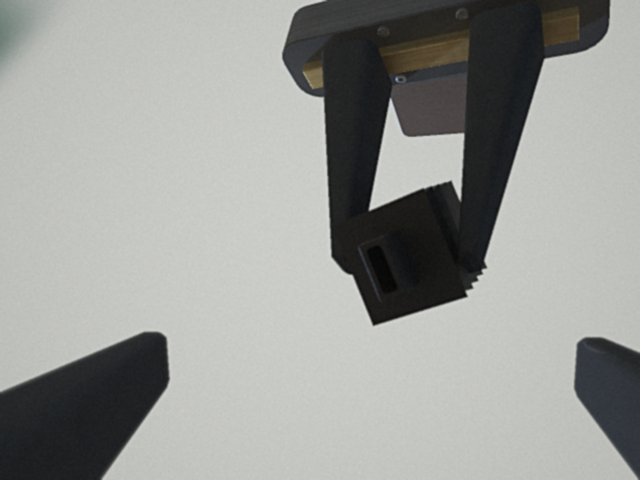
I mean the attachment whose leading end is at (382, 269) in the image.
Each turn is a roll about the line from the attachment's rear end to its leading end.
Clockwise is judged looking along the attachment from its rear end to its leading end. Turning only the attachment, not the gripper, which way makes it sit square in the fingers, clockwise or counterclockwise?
Counterclockwise

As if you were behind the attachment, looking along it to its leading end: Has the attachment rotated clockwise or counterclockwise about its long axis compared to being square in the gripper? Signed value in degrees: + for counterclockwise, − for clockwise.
-18

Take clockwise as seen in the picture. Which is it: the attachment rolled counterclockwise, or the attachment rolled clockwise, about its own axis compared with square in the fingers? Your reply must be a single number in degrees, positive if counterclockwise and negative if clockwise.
18
